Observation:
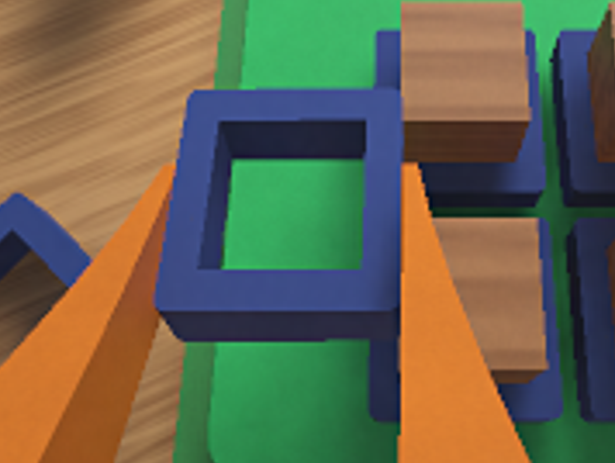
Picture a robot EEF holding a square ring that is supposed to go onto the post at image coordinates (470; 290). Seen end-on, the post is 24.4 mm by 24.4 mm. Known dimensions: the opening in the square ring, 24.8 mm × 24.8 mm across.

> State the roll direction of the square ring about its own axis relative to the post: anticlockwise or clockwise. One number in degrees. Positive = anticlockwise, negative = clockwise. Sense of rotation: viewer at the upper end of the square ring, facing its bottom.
0
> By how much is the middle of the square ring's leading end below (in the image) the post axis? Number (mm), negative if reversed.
-9.0
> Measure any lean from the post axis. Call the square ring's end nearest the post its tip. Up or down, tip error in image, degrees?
Down 10°
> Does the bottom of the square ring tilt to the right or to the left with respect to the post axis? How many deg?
1° right
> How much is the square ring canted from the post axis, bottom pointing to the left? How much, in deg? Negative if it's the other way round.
-1
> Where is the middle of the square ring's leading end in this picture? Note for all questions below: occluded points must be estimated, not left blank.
(296, 228)
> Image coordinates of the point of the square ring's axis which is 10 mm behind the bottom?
(289, 204)
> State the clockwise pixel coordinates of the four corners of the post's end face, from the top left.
(400, 216), (536, 216), (547, 368), (399, 368)
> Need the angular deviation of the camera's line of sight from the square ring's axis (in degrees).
23
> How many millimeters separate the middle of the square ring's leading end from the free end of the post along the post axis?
Can't tell exactly when looking along the axis: roughly 0 to 15 mm. A look from the side would help.
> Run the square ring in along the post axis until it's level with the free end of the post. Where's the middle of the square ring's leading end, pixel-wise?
(299, 235)
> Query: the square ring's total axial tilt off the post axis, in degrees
10
